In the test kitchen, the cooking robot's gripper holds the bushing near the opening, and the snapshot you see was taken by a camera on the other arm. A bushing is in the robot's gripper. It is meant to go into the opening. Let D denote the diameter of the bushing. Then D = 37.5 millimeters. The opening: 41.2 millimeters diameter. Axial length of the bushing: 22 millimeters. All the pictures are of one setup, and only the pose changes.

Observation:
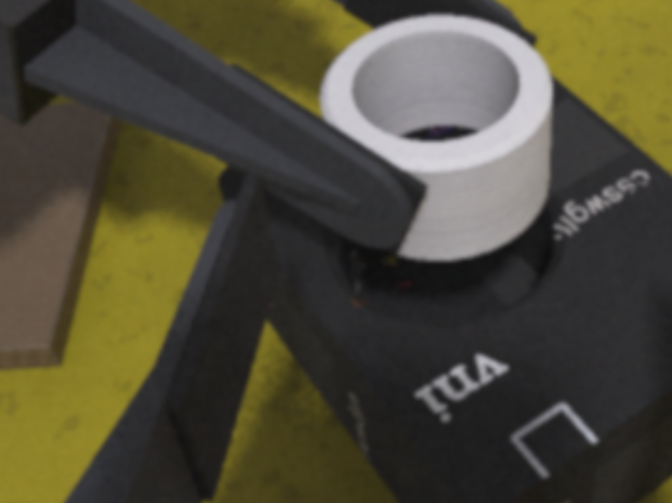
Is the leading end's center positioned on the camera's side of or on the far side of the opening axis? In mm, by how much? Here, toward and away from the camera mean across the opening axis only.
Far side, 0.4 mm
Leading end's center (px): [442, 177]
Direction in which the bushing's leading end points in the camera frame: [0.02, 0.68, 0.74]

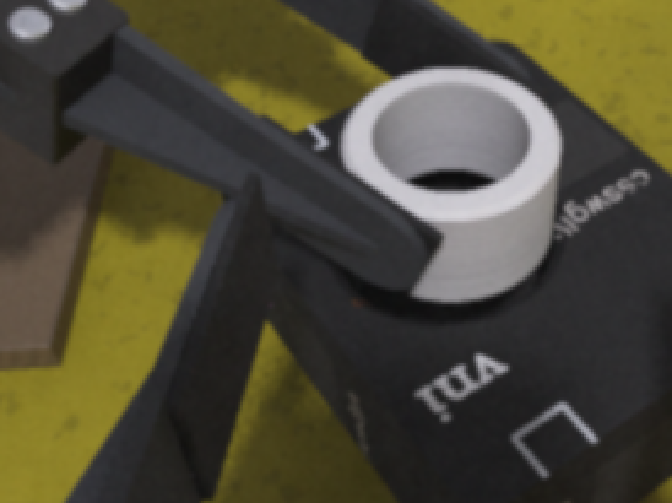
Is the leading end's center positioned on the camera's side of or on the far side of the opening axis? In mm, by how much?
Far side, 1.0 mm
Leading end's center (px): [451, 220]
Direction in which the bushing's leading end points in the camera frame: [-0.02, 0.68, 0.73]

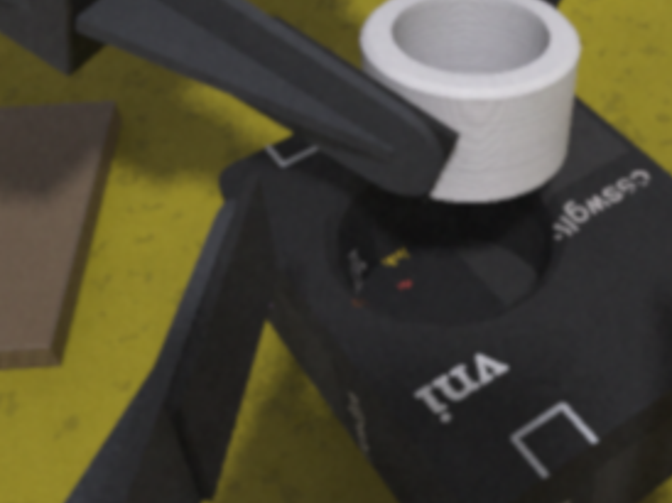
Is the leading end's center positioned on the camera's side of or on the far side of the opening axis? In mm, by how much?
Far side, 11.0 mm
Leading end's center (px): [465, 137]
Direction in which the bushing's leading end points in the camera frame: [-0.05, 0.77, 0.63]

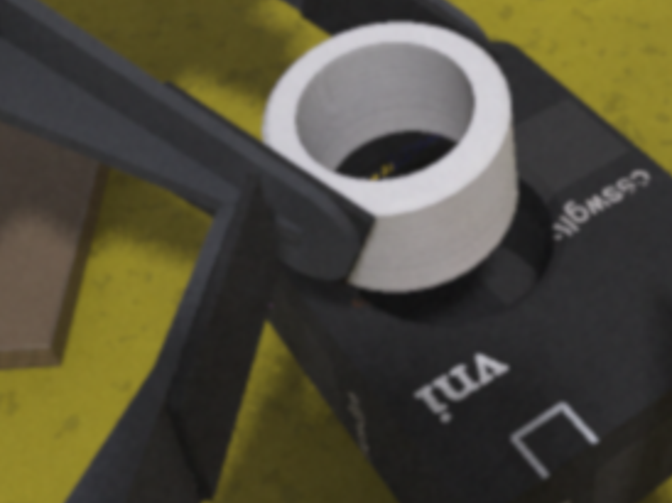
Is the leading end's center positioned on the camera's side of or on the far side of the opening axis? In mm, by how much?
Camera's side, 8.1 mm
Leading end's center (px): [405, 193]
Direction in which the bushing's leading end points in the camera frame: [0.08, 0.58, 0.81]

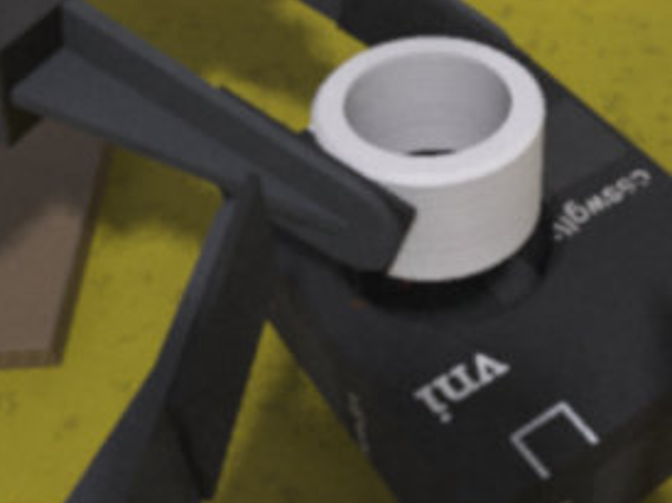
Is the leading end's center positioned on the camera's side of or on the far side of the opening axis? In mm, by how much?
Camera's side, 3.2 mm
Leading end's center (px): [433, 200]
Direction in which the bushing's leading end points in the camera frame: [0.01, 0.72, 0.69]

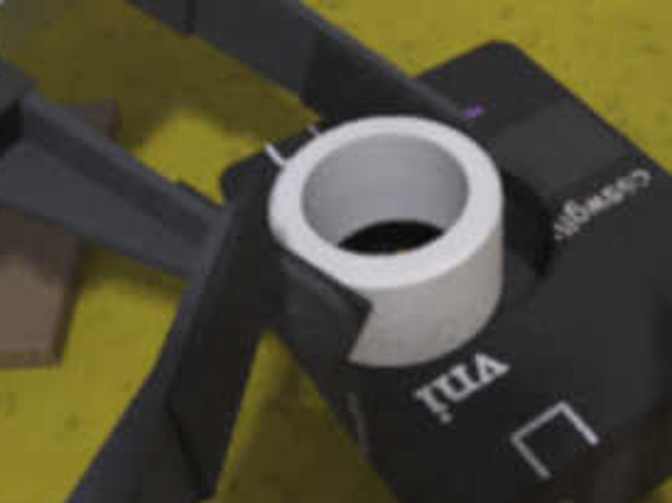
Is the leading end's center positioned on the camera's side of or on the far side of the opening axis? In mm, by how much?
Camera's side, 11.5 mm
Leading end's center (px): [396, 276]
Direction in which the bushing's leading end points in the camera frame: [0.02, 0.68, 0.74]

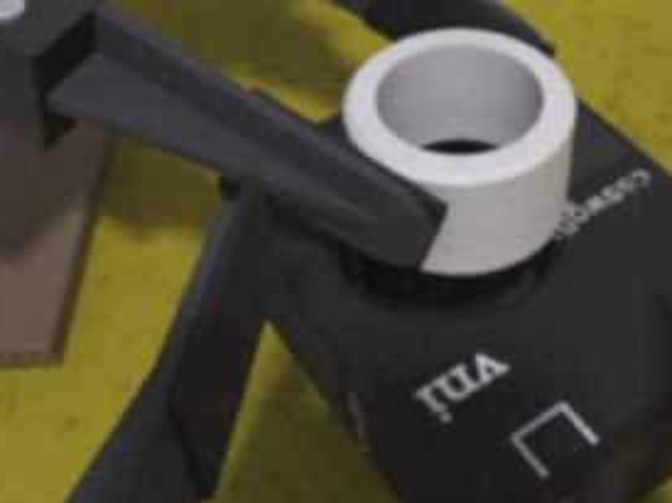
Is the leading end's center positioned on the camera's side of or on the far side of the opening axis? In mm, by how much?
Camera's side, 2.0 mm
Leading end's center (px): [460, 191]
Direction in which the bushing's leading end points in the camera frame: [-0.01, 0.69, 0.73]

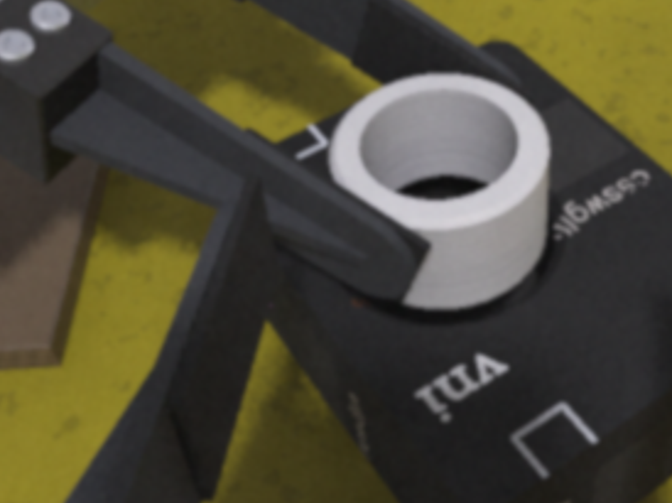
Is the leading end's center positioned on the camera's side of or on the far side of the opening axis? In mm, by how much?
0.0 mm
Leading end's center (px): [445, 227]
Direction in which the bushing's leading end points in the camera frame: [0.02, 0.68, 0.74]
